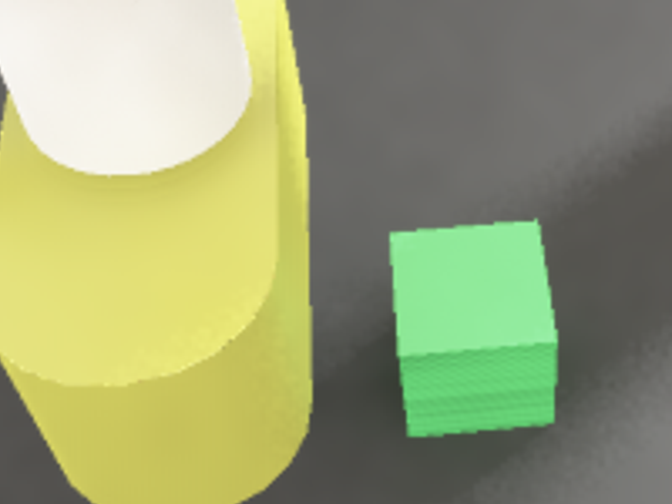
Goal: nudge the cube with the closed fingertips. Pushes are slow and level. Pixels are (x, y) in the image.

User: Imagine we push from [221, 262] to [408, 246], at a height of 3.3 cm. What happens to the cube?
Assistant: It slides, and turns clockwise by about 10° (seen from above).
